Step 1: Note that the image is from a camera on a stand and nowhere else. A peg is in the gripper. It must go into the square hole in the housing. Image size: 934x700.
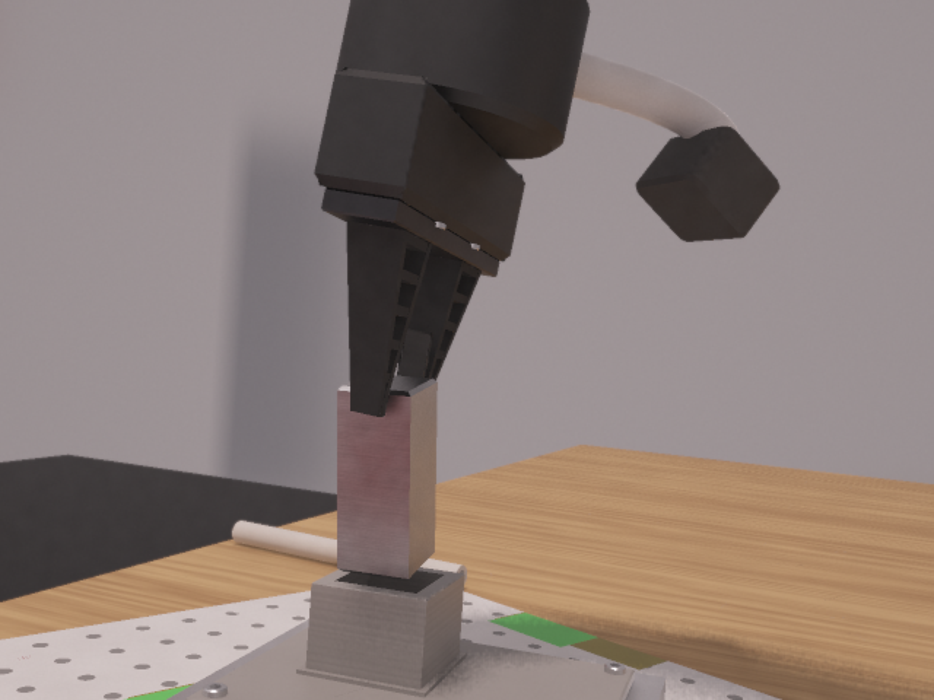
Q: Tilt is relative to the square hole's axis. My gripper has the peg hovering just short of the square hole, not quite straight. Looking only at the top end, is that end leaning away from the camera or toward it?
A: Toward the camera.
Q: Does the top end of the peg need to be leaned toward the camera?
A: No
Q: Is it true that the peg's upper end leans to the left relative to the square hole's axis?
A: yes
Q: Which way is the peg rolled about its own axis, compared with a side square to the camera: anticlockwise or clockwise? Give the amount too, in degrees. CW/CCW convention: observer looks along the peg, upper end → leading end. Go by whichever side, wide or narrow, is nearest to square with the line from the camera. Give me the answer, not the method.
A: 22° clockwise
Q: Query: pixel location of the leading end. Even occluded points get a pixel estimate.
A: (387, 563)
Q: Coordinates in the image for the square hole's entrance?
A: (391, 577)
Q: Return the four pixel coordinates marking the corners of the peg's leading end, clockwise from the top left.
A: (342, 571), (369, 548), (429, 556), (406, 580)
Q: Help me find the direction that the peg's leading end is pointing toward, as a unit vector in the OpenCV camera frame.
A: [-0.02, 0.99, 0.17]
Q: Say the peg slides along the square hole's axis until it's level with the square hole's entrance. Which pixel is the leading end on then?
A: (386, 576)
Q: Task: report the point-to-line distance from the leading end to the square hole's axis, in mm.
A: 1.8
